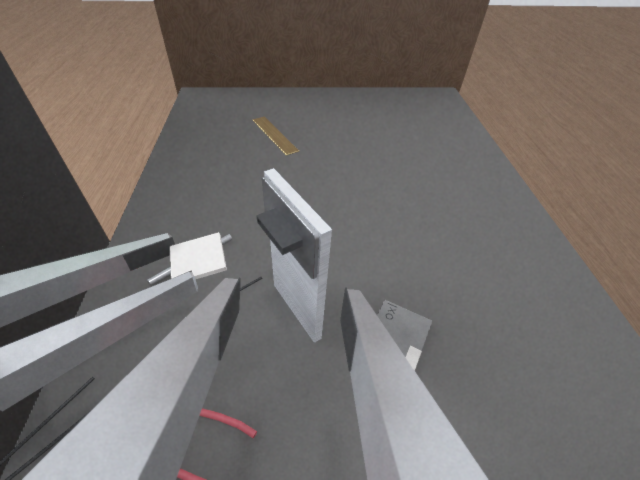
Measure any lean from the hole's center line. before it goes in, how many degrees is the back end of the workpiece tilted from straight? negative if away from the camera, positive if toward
-16°

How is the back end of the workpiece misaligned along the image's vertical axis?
Tilted up

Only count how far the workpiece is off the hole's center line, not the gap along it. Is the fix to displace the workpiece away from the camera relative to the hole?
No

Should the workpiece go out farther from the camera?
No
